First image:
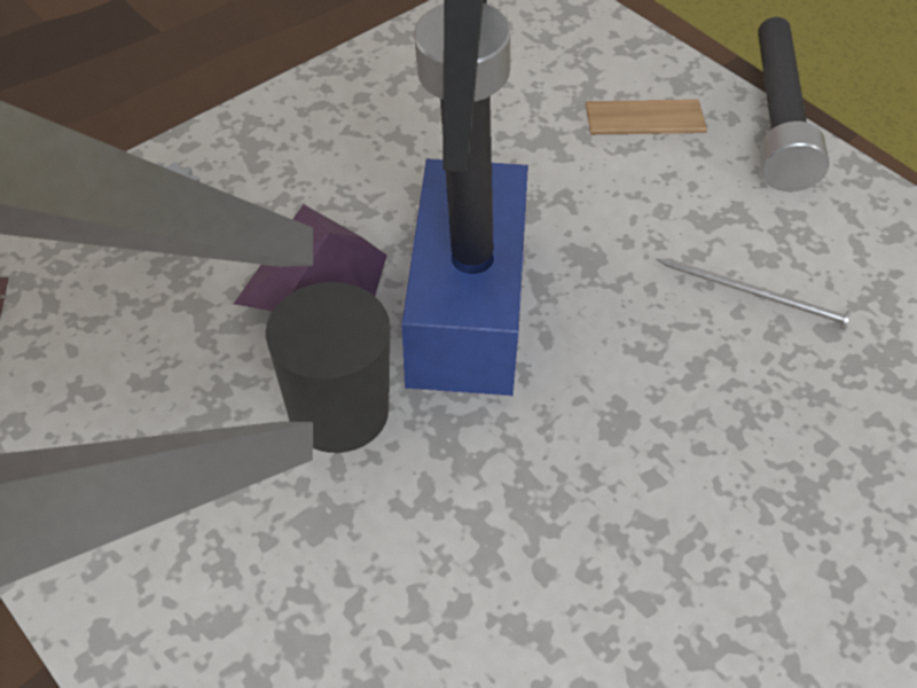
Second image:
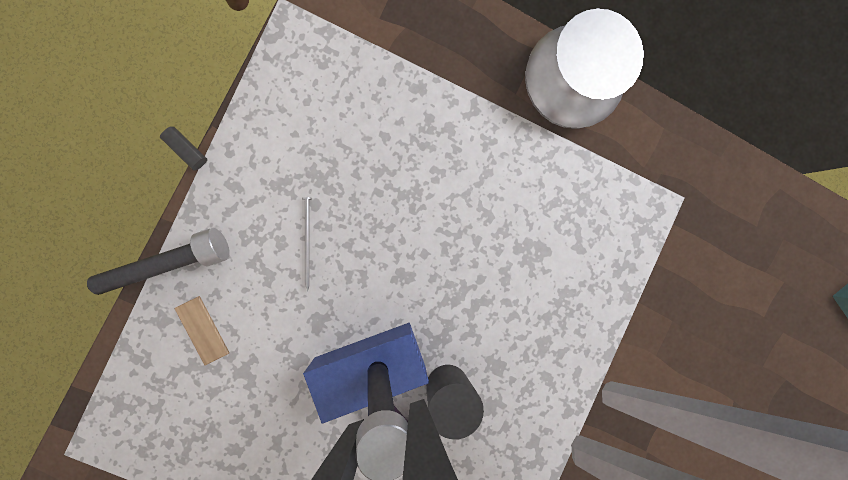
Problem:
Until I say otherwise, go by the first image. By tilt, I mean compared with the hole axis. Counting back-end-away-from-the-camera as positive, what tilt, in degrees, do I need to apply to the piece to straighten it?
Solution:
5 degrees
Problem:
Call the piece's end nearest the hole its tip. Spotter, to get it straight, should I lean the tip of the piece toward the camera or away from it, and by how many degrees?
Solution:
Toward the camera, 5°
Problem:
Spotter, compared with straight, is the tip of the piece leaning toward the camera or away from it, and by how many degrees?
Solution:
Away from the camera, 5°
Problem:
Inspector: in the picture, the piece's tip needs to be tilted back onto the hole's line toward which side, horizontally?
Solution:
Left
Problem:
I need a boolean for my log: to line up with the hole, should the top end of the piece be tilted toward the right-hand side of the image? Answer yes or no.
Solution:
yes
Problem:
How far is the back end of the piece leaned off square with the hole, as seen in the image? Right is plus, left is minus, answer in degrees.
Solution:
-3°
